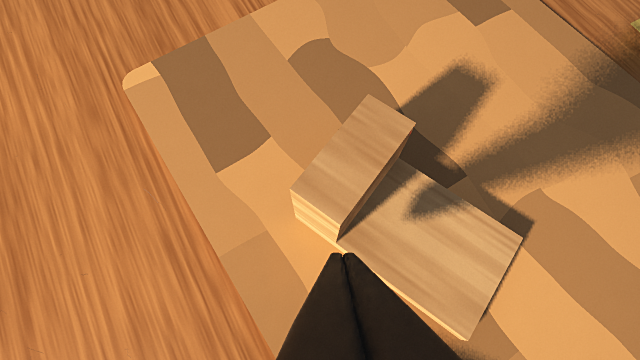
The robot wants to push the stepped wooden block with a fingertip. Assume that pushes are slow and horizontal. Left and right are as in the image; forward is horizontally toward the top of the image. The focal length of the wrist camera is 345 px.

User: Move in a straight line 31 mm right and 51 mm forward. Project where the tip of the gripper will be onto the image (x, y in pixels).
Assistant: (409, 147)

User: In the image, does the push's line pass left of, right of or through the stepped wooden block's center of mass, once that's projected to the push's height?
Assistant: Through it

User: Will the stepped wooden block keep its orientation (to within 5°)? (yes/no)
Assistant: yes

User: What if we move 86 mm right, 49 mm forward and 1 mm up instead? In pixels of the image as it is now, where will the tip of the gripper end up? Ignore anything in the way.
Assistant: (533, 152)

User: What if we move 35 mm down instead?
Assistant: (337, 273)

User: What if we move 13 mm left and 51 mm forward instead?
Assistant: (310, 148)
